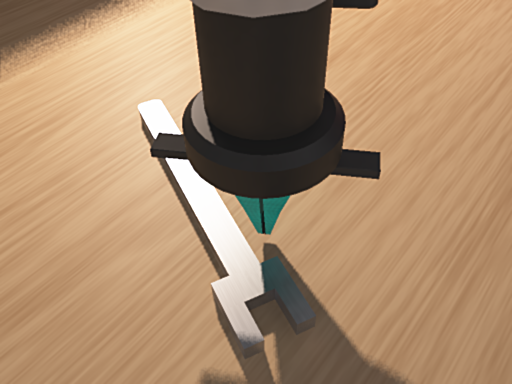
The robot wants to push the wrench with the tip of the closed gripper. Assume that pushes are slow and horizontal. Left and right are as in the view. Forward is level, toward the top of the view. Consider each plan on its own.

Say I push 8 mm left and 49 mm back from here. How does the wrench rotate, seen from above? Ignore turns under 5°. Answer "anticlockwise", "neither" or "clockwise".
clockwise

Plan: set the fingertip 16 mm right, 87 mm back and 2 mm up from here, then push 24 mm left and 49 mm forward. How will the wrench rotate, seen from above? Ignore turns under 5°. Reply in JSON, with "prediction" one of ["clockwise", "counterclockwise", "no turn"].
{"prediction": "no turn"}

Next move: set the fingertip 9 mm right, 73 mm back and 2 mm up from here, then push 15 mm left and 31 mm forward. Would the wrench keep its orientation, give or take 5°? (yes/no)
yes

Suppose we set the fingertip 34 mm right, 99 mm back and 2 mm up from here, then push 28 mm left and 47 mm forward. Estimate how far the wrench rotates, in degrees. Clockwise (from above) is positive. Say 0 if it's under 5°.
0
